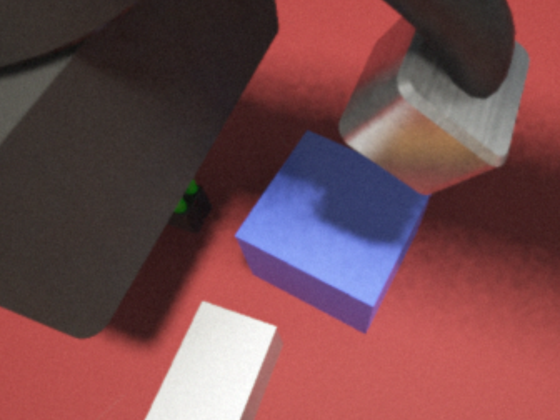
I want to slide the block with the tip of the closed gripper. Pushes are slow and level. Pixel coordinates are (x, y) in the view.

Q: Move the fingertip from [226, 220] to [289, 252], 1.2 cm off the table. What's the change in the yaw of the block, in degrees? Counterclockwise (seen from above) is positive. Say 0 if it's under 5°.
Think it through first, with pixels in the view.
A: In the view, it goes mostly right.
The center of mass is at [336, 233]. Projected to the push's height, it's at [336, 241].
The push's line passes below the center of mass.
Pushing right, below the center of mass, turns it counterclockwise.
Answer: 18
